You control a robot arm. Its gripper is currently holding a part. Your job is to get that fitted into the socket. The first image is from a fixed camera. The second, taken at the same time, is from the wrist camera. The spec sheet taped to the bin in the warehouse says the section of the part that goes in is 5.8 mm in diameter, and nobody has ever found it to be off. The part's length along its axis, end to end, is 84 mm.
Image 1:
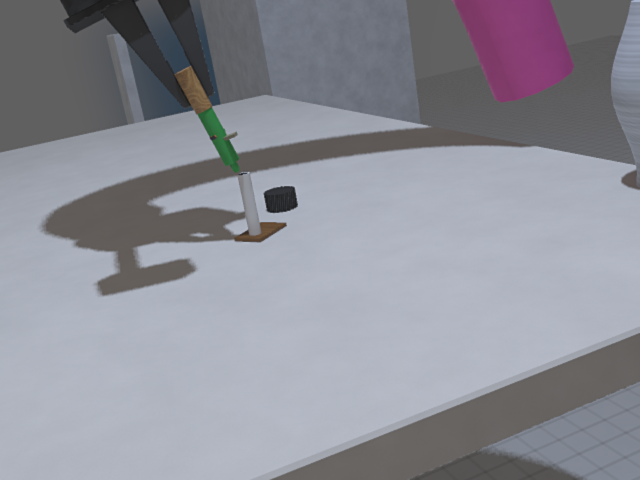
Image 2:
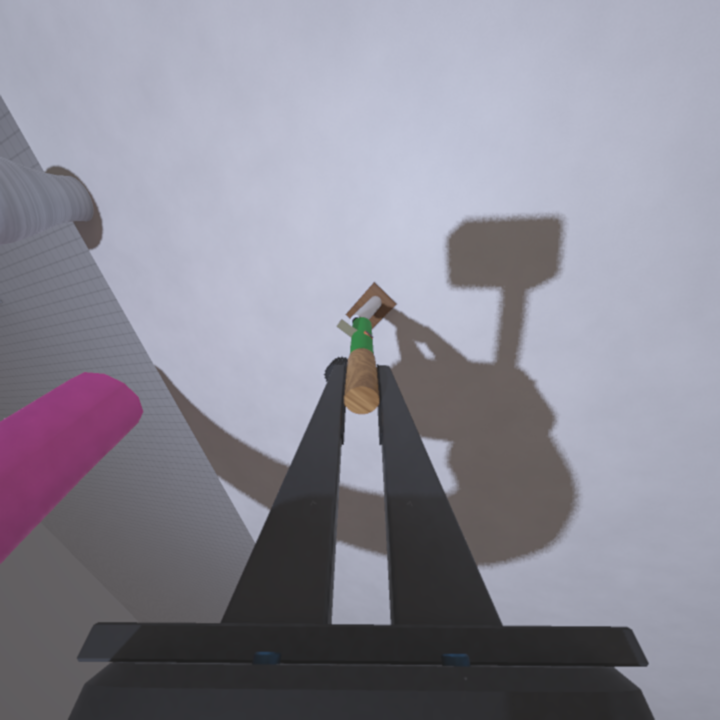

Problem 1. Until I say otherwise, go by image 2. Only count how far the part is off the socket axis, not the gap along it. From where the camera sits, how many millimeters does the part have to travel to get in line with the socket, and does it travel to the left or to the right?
4.1 mm, to the left
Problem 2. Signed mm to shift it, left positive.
4.1 mm
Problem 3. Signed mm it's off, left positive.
-4.1 mm
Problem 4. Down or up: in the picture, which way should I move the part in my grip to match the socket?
down
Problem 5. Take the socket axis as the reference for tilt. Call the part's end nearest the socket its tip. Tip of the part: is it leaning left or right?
Left.
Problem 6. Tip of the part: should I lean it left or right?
Right.
